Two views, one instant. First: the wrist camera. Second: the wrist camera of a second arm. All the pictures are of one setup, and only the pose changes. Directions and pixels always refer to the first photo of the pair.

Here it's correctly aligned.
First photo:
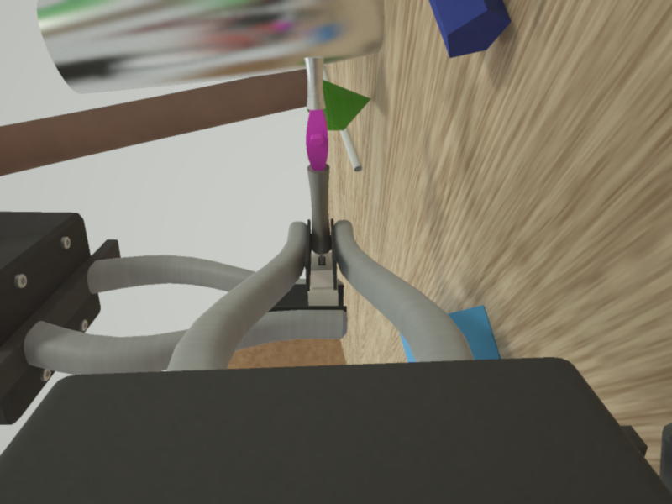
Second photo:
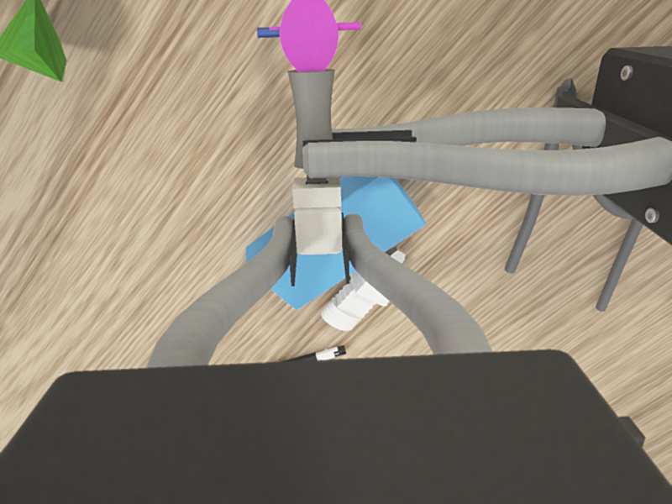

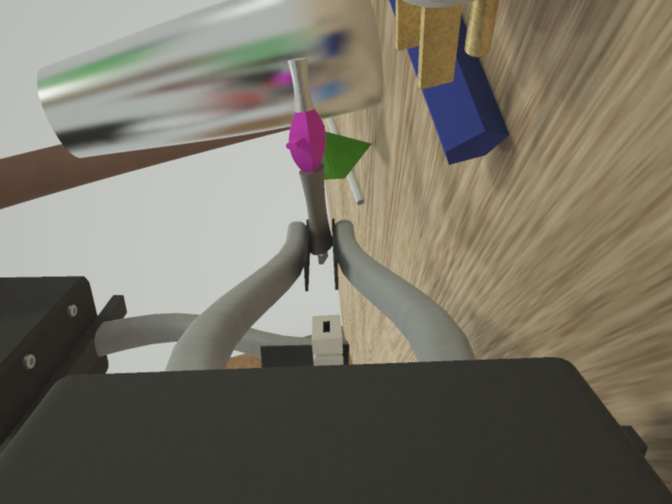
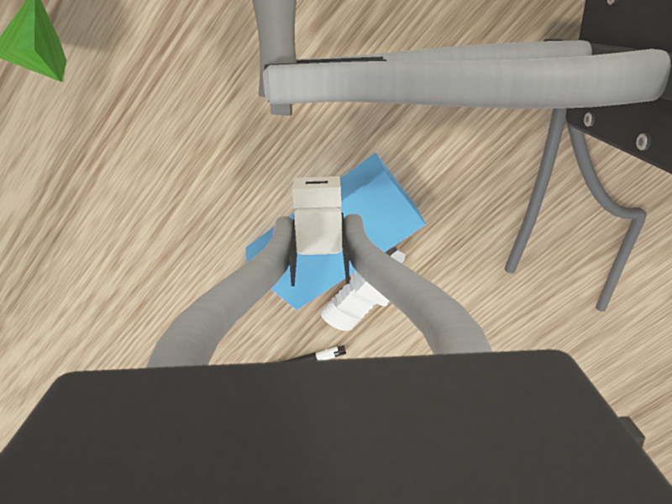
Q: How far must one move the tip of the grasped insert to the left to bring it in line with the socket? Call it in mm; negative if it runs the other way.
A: 0.6
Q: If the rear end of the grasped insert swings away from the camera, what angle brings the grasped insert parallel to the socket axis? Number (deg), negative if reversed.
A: 1
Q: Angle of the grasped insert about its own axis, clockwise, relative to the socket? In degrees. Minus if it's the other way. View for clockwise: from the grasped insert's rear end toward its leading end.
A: 18
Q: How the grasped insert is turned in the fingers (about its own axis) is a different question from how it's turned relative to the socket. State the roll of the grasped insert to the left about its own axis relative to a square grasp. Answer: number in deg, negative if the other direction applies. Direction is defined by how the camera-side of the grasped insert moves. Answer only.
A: 18

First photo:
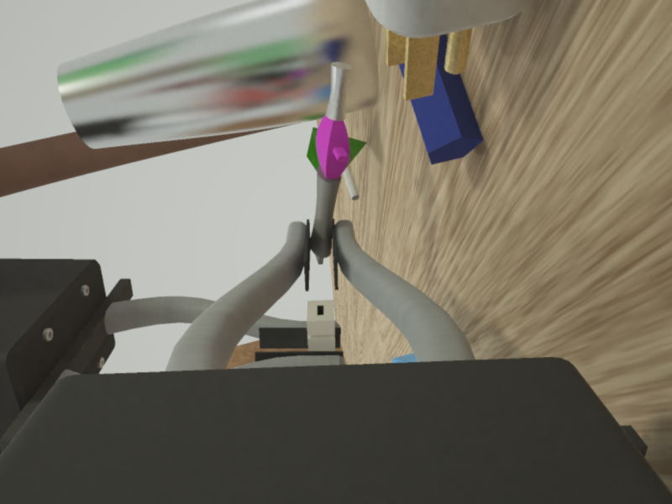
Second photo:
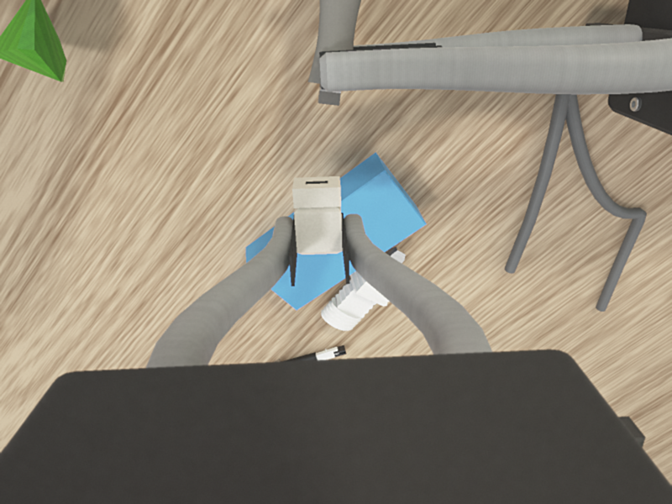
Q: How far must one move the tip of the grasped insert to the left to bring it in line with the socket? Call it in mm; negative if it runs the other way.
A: 0.2
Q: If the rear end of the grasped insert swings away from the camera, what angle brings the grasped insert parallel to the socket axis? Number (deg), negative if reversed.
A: 9
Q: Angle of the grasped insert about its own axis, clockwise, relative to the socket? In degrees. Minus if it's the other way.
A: -12
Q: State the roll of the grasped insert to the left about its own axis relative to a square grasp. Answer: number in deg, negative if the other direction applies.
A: -11
